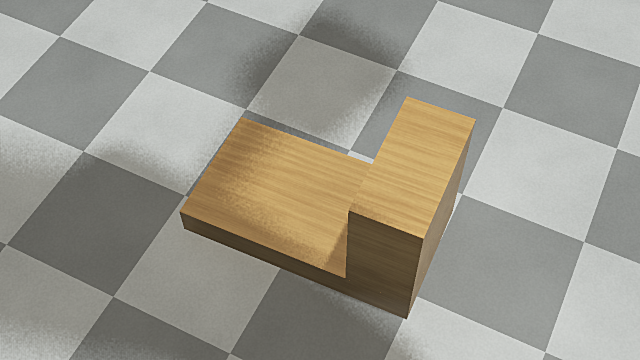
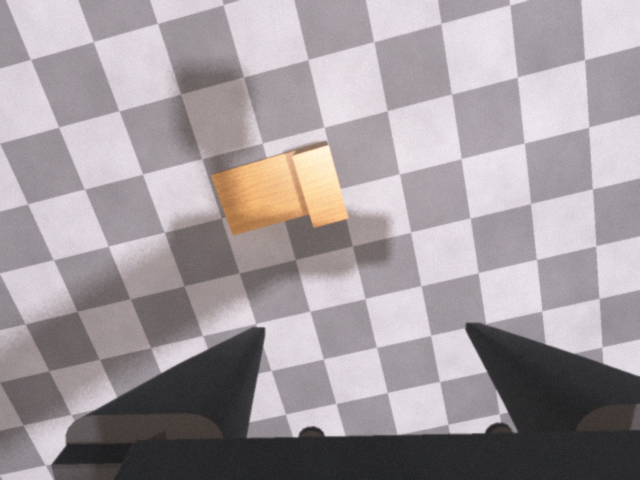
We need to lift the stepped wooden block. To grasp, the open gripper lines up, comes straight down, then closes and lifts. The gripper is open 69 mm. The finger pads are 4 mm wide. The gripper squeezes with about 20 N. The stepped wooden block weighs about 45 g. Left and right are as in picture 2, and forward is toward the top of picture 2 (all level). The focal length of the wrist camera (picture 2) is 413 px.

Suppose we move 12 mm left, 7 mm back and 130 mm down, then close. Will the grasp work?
No.

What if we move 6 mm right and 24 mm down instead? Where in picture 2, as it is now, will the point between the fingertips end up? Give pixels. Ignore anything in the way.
[374, 299]

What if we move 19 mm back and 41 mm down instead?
[354, 321]

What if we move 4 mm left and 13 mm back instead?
[352, 362]

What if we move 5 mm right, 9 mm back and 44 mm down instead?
[364, 298]
